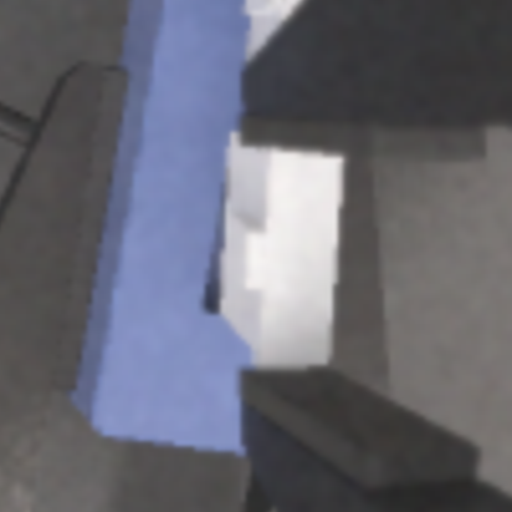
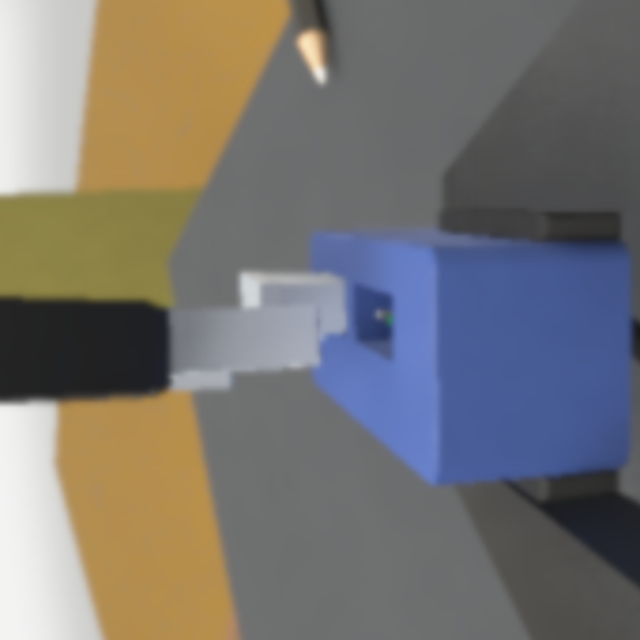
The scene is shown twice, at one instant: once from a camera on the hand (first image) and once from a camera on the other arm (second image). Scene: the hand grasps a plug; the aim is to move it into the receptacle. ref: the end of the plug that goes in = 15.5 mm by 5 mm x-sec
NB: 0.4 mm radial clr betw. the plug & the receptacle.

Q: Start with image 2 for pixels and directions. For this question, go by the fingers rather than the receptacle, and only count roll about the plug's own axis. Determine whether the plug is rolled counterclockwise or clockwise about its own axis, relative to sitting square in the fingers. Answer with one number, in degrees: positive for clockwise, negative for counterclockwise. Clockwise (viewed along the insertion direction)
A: 1.4
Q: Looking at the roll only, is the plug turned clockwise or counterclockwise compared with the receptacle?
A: Counterclockwise
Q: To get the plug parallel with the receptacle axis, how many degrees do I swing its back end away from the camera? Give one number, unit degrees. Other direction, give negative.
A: 7.1
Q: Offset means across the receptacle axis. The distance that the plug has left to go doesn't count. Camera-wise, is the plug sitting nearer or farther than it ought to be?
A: farther
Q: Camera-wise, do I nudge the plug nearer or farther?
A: nearer
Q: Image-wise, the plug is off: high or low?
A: Low
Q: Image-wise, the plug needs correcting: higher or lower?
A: Higher
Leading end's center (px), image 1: [253, 222]
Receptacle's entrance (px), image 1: [247, 227]
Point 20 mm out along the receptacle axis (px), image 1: [317, 248]
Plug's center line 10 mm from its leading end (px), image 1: [285, 248]
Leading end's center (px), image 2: [296, 339]
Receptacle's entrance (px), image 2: [372, 320]
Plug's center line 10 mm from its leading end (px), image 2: [186, 344]
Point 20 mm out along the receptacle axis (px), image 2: [149, 327]
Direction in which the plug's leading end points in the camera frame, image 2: [0.96, -0.02, 0.29]
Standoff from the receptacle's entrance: 6.9 mm
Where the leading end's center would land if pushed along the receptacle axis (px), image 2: [371, 336]
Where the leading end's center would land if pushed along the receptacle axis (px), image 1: [232, 216]
